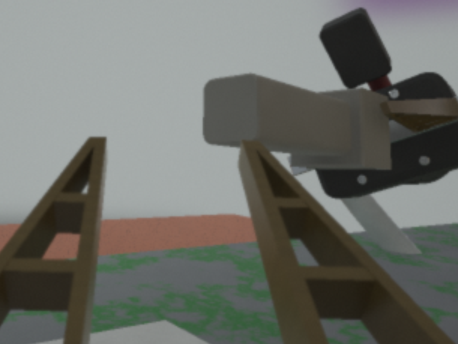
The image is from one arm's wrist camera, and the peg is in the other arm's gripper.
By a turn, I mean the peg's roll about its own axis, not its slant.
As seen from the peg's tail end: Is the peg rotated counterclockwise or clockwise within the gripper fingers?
Counterclockwise
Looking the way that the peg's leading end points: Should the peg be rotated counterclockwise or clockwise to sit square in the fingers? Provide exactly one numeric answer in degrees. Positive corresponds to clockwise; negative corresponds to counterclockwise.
19
